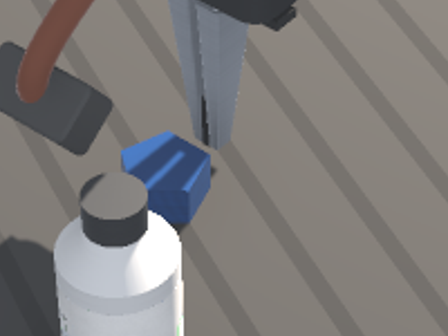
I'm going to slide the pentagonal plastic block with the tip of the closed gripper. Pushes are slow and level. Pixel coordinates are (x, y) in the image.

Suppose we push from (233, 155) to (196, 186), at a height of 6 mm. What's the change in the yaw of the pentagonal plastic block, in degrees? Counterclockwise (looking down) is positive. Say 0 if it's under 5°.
-10
